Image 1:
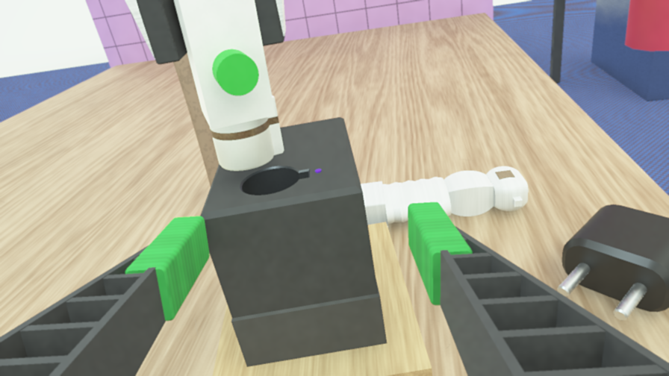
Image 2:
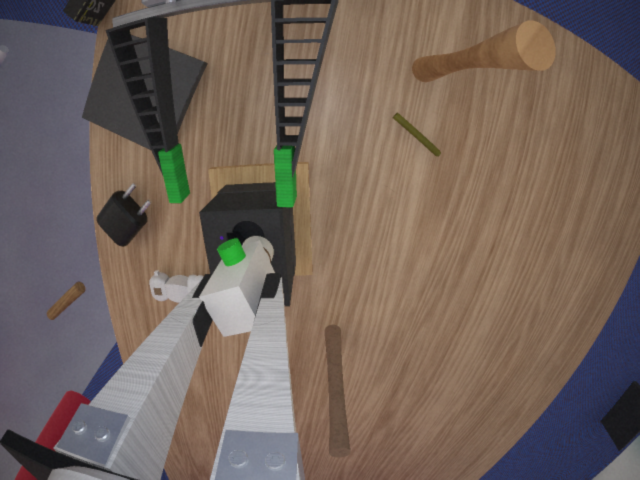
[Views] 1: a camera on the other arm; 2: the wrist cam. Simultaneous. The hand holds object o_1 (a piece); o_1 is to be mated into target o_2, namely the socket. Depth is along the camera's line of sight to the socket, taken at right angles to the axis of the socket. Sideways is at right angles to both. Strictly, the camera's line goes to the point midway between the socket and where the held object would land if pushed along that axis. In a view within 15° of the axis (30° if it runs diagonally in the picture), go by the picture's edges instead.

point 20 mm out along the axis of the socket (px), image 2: (240, 252)
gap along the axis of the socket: 6.1 mm
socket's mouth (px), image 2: (247, 237)
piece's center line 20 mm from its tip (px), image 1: (234, 99)
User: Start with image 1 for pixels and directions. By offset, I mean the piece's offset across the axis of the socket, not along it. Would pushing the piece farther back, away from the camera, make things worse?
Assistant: Yes
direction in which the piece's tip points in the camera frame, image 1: [0.12, 0.88, 0.45]
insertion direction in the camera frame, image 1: [0.16, 0.87, 0.46]
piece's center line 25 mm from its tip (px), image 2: (247, 272)
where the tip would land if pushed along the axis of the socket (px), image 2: (259, 245)
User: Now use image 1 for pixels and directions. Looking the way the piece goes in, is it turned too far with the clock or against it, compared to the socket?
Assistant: Against it
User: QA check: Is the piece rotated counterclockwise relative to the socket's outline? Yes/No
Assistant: Yes
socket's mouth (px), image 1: (270, 179)
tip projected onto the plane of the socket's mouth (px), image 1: (251, 175)
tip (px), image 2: (258, 250)
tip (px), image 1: (247, 159)
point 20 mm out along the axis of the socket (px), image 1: (255, 121)
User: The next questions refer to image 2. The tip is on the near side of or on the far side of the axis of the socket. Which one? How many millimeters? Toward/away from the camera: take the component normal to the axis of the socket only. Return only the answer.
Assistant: 1.9 mm to the far side
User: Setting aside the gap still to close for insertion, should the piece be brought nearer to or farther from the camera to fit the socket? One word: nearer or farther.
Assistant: nearer
